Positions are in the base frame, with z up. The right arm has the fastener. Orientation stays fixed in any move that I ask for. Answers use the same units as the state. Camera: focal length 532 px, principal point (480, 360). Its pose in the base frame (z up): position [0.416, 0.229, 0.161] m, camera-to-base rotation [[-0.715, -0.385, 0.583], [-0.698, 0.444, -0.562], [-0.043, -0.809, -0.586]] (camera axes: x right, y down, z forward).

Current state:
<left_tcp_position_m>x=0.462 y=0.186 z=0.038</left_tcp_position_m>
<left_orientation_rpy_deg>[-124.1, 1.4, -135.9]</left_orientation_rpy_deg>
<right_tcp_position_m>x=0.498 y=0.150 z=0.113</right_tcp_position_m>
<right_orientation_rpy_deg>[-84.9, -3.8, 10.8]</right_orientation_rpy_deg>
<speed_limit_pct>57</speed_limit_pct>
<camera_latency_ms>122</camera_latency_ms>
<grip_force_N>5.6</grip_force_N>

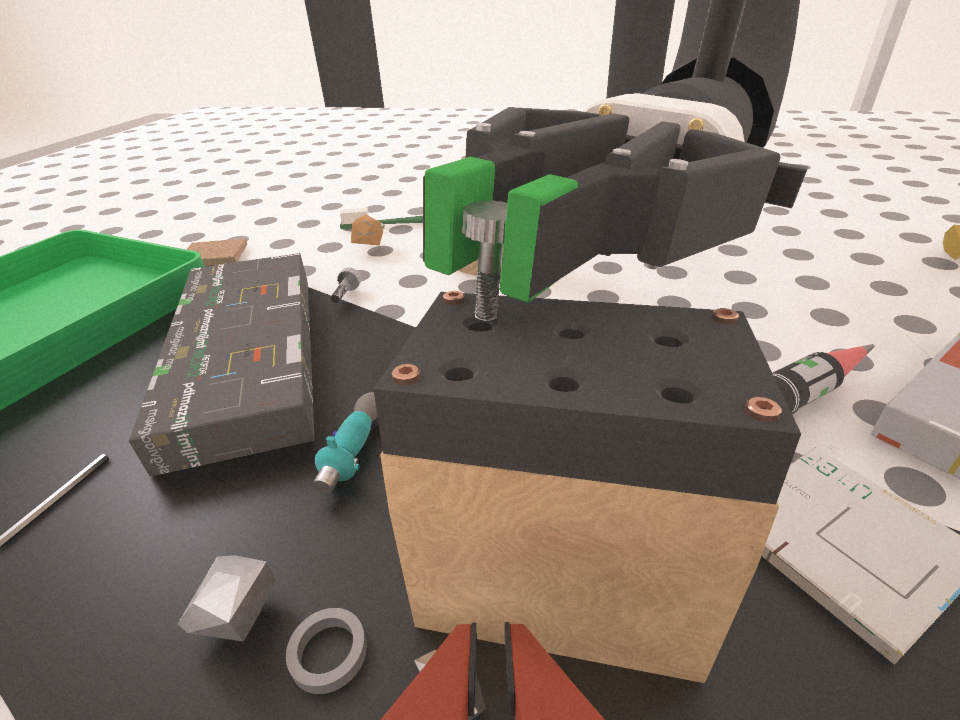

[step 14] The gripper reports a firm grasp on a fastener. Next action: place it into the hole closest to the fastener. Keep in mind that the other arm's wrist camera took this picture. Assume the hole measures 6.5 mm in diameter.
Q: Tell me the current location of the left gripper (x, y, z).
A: x=0.462 y=0.186 z=0.038
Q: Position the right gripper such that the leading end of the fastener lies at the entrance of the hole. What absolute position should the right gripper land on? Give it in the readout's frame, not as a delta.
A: x=0.498 y=0.152 z=0.112
